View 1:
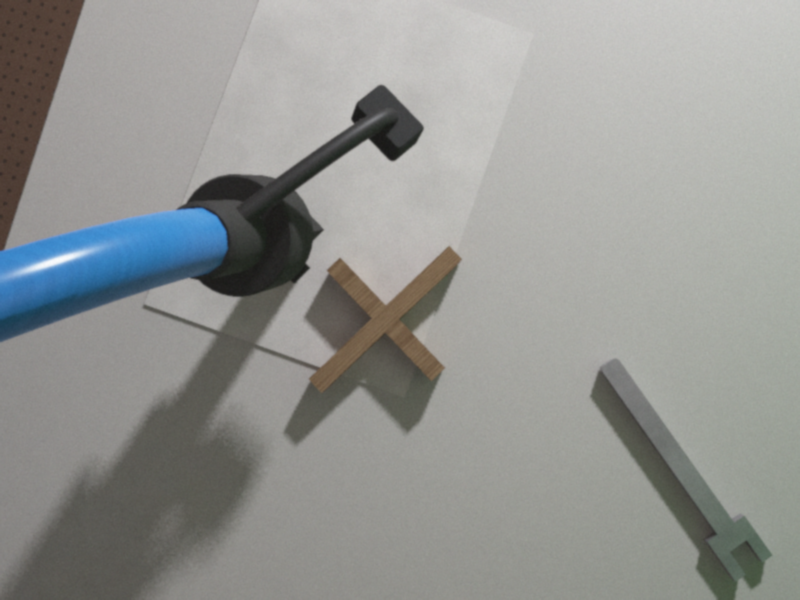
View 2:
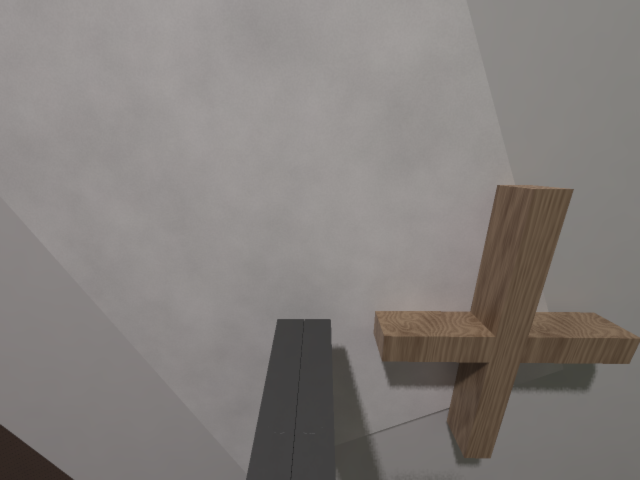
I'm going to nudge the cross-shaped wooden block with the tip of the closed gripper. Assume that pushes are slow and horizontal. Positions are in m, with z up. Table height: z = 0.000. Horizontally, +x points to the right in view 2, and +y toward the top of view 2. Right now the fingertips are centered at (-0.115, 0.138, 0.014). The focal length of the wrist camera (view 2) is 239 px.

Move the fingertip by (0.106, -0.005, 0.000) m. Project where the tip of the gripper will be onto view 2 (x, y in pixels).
(497, 339)

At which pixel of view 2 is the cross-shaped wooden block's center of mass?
(493, 335)

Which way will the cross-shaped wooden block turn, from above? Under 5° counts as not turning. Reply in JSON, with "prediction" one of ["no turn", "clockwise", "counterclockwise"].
{"prediction": "no turn"}

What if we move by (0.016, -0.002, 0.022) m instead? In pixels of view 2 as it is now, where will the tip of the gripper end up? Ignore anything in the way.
(335, 366)
